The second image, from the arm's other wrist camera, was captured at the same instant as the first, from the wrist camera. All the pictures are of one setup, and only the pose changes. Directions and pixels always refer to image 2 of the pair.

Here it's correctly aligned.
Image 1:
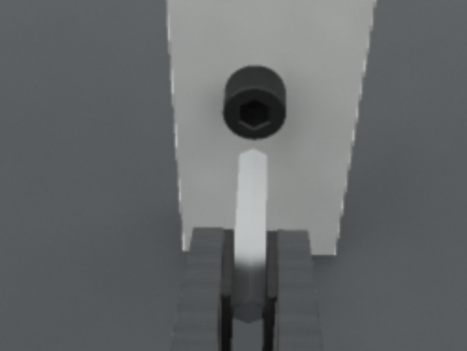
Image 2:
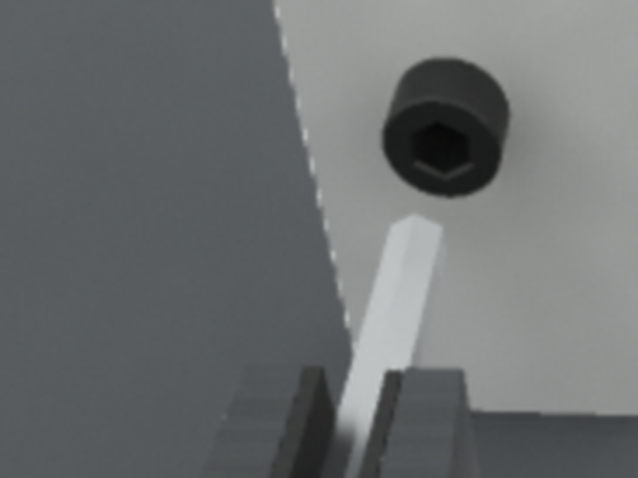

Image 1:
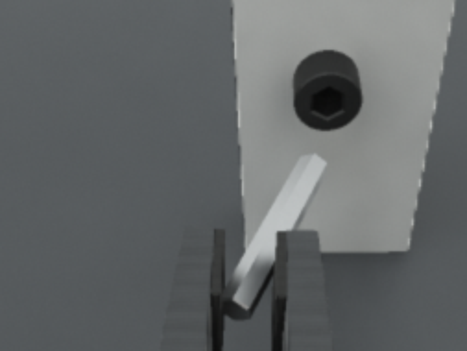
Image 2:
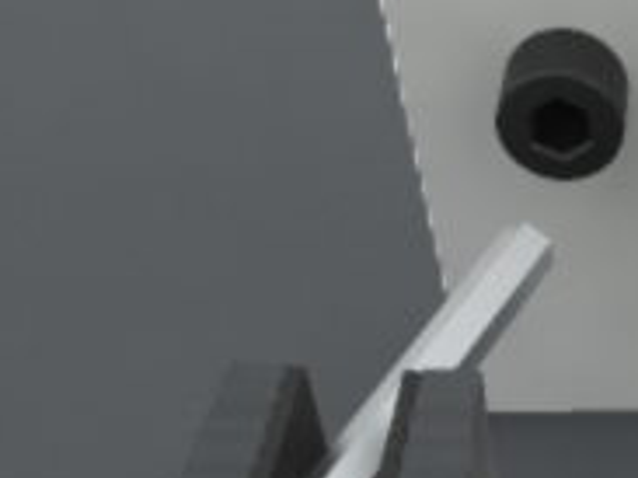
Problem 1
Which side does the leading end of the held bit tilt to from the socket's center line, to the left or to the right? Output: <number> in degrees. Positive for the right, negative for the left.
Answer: 20.8
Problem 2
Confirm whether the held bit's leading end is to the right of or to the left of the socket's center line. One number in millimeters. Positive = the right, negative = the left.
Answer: -1
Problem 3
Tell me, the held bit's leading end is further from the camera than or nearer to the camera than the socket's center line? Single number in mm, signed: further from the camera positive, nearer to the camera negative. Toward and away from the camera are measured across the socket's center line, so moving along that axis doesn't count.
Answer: 7
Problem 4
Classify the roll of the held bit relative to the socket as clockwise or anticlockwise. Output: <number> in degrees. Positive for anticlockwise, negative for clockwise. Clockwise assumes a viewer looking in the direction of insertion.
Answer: -0.9
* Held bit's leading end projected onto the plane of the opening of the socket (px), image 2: (540, 186)

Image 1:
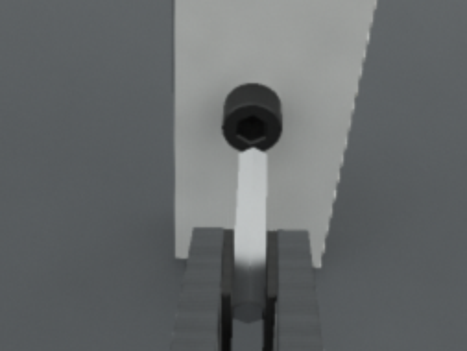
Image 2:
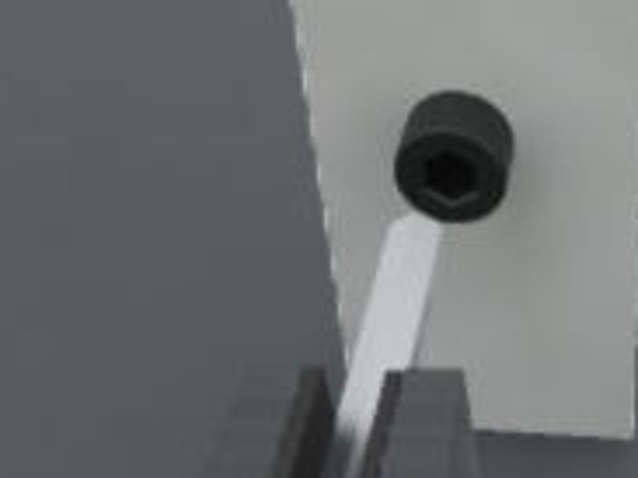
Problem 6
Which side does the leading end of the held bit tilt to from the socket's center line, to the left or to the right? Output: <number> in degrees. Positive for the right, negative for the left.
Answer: -0.5
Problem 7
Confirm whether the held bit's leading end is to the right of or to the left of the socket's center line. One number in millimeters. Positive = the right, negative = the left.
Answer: -2
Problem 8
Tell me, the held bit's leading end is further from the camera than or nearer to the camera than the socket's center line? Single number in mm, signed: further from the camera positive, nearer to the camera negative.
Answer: -6
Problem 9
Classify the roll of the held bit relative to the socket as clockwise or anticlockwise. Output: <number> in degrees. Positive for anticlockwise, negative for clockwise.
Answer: 3.1
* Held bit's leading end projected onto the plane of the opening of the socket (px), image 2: (447, 130)

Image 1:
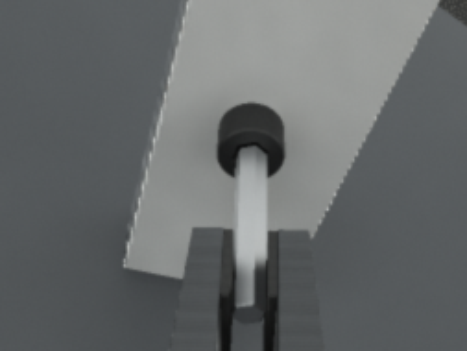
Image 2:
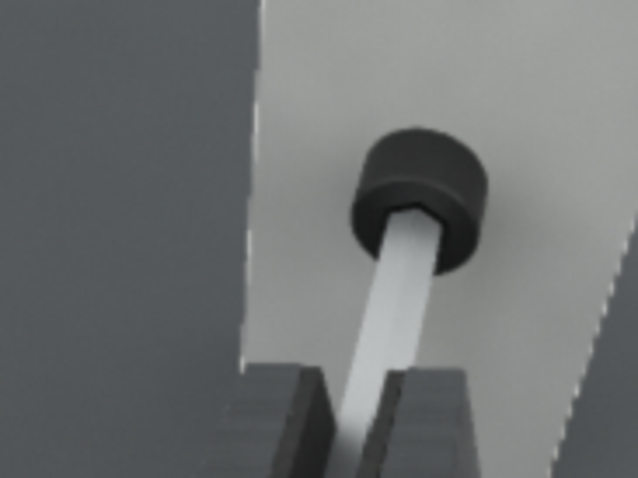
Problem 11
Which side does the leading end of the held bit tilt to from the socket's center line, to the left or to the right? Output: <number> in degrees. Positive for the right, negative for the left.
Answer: 0.1
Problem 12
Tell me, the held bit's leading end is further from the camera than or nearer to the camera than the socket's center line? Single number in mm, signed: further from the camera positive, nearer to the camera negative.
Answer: 0
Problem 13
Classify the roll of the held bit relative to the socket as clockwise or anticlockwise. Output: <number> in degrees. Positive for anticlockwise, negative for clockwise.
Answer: 0.0
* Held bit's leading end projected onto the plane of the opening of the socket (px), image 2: (415, 228)

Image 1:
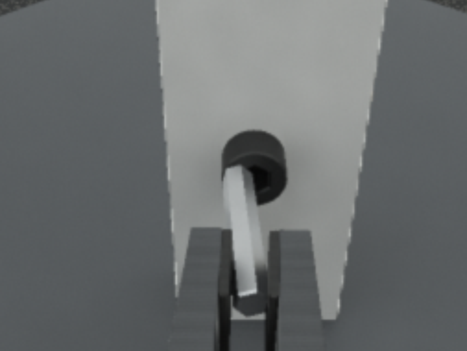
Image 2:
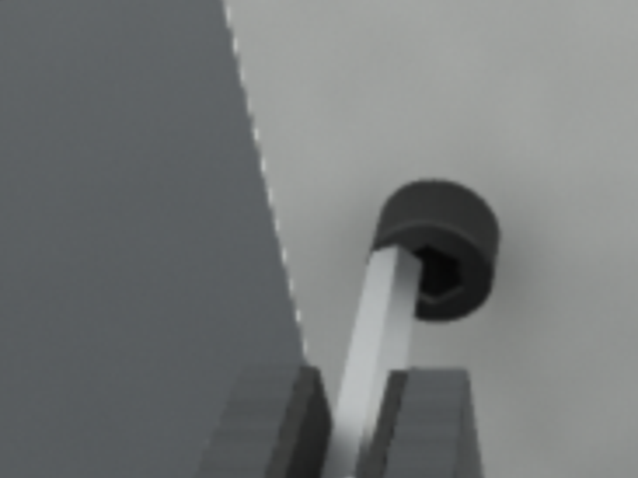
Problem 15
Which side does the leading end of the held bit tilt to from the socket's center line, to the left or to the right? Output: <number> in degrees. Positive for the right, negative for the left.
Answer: -1.4
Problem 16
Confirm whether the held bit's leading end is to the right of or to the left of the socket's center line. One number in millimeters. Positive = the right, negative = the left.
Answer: -4
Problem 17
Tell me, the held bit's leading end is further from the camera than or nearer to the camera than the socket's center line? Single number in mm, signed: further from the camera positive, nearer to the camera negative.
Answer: 0
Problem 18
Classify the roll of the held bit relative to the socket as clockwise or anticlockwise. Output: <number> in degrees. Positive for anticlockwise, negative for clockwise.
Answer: -14.3
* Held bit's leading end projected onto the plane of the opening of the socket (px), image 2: (396, 265)

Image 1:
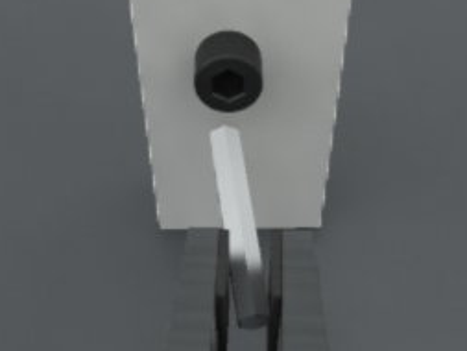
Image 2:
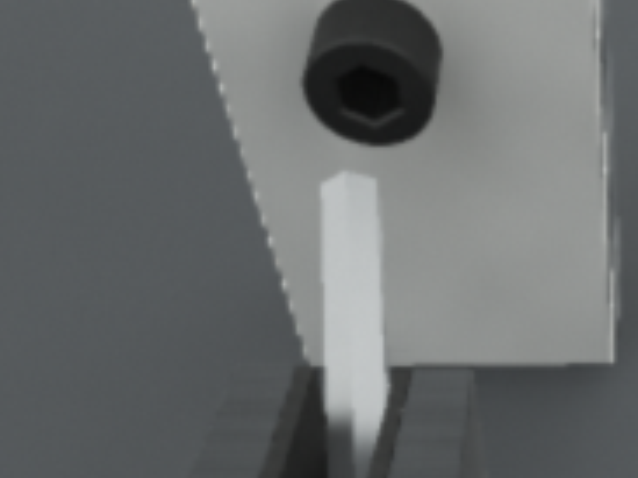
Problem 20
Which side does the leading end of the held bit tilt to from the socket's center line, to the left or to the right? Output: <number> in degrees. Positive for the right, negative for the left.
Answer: -10.1
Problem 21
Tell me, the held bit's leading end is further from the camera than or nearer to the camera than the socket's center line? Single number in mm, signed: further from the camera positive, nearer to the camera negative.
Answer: 3
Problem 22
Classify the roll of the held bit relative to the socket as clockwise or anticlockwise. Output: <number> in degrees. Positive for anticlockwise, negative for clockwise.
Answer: -0.5
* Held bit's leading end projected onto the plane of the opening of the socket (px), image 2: (364, 122)
